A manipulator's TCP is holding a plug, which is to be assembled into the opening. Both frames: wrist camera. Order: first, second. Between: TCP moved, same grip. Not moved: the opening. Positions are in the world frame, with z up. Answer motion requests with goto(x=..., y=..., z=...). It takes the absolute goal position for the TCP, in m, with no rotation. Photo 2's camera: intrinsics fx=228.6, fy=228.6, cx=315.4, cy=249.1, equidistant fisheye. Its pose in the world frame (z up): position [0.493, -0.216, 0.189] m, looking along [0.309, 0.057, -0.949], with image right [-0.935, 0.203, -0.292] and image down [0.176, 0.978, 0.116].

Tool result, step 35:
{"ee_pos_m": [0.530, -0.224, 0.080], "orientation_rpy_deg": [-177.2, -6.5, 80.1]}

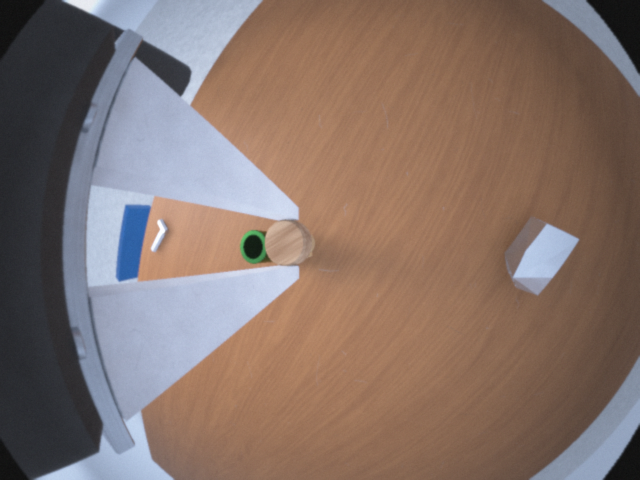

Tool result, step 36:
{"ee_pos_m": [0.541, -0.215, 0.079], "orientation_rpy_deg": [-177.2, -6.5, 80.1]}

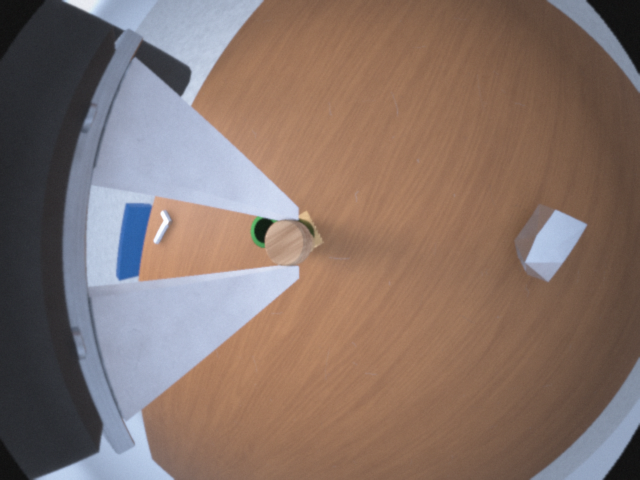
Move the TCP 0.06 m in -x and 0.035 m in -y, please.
goto(x=0.481, y=-0.250, z=0.079)
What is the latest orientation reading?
[-177.2, -6.5, 80.1]
